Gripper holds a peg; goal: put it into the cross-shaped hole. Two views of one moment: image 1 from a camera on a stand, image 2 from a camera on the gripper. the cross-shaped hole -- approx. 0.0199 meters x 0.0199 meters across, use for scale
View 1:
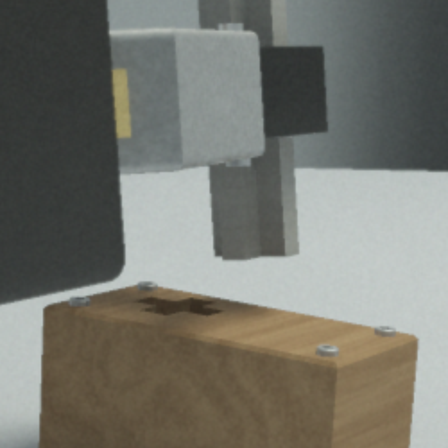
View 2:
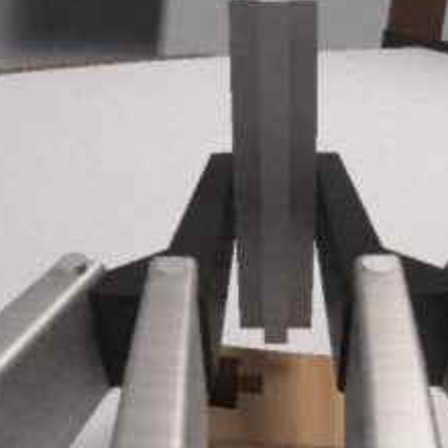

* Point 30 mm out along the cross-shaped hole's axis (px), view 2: (237, 287)
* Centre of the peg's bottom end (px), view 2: (275, 321)
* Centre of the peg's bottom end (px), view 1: (256, 255)
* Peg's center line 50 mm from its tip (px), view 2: (274, 143)
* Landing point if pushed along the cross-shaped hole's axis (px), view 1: (253, 306)
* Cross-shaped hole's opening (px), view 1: (178, 306)
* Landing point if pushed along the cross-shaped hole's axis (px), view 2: (269, 353)
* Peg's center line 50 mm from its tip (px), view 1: (243, 27)

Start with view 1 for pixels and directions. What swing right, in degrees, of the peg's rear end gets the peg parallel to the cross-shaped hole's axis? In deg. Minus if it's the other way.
7

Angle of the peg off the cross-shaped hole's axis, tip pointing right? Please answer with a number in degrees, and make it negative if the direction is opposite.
7

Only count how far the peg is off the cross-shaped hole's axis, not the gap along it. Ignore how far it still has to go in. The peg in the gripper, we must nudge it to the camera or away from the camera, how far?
To the camera, 5 mm.

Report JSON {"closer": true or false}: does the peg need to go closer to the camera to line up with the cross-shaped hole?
{"closer": true}

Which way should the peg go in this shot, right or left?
It should go left.

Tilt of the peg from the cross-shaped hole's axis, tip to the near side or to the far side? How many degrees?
Near side, 4 degrees

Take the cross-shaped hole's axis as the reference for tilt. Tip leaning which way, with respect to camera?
Toward the camera.
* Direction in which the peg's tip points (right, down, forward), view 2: [0.02, 0.96, 0.28]
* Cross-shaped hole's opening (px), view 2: (225, 380)
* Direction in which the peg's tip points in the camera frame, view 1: [0.05, 0.99, 0.16]

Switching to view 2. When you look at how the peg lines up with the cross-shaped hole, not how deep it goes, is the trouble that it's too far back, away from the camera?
Yes
